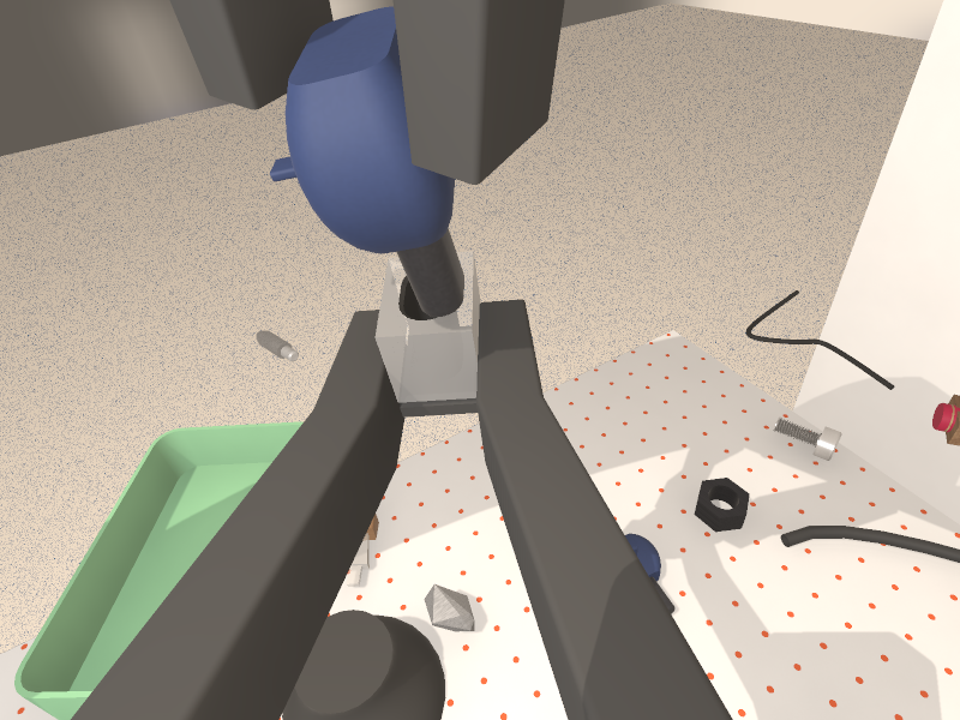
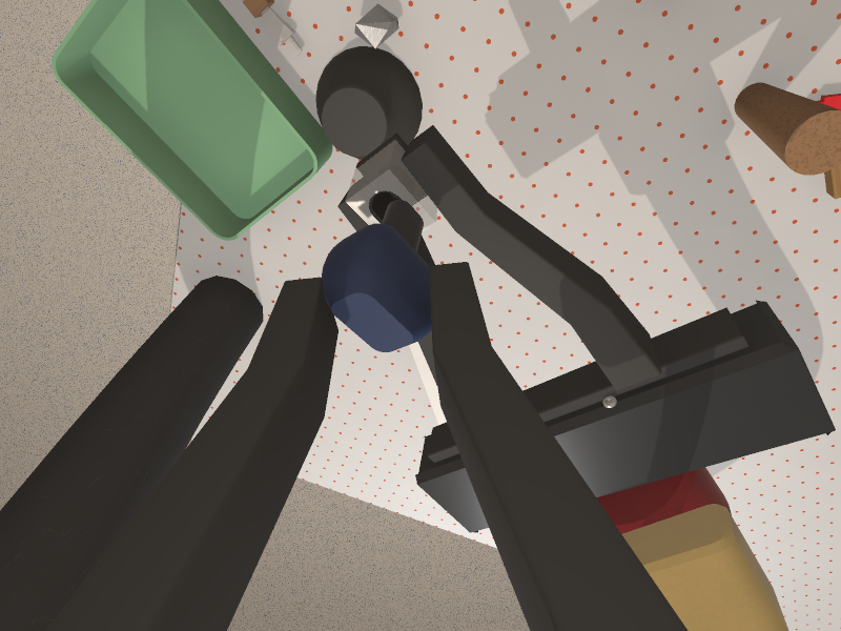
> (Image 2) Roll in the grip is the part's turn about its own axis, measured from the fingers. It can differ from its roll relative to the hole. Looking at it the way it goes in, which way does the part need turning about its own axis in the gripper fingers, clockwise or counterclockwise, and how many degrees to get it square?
32° clockwise
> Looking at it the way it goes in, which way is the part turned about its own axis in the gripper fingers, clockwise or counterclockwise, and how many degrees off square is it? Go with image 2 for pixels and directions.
32° counterclockwise
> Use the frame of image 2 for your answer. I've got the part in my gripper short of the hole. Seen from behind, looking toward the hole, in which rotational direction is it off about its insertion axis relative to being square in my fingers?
Counter-clockwise
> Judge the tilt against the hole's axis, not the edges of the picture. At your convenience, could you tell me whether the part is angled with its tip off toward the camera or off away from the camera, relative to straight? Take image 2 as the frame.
Toward
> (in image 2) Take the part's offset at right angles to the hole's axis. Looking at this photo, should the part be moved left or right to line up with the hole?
It should be moved left.
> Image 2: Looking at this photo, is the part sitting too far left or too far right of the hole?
It's sitting too far right.
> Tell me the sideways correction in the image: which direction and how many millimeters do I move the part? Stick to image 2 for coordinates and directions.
Left, 4.3 mm
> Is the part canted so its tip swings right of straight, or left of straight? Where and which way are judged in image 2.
Right
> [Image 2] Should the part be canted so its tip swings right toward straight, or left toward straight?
Left
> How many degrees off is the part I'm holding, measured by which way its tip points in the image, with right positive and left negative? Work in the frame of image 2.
5°
